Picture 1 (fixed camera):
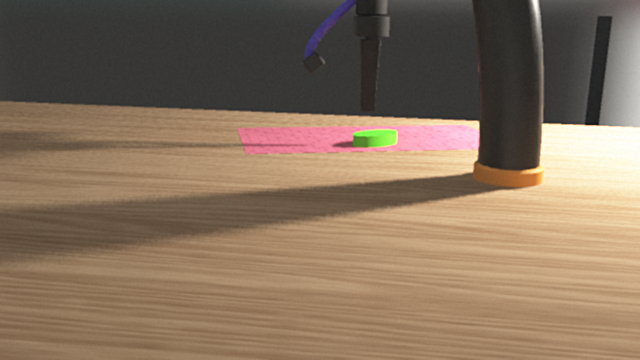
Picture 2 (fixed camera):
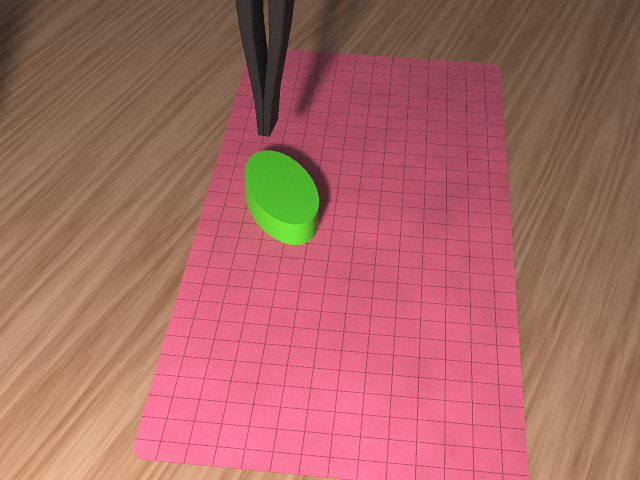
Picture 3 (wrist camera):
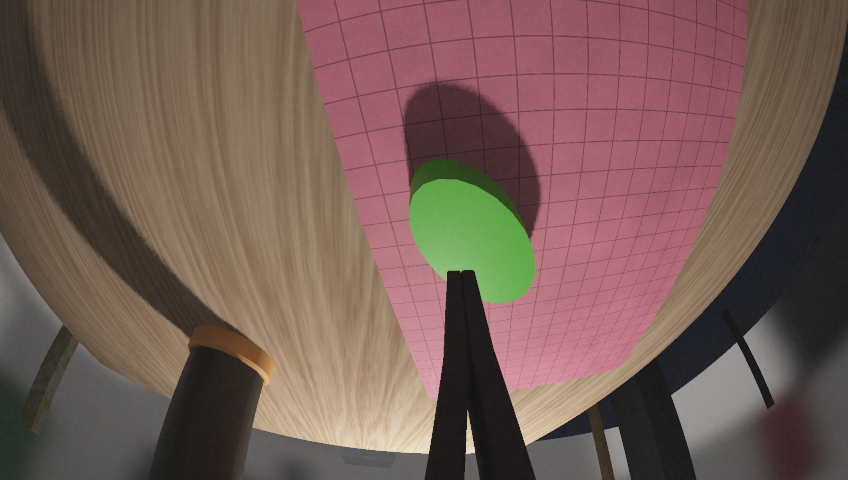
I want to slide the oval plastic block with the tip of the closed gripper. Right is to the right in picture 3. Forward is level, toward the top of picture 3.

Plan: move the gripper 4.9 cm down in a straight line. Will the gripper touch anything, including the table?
Yes.
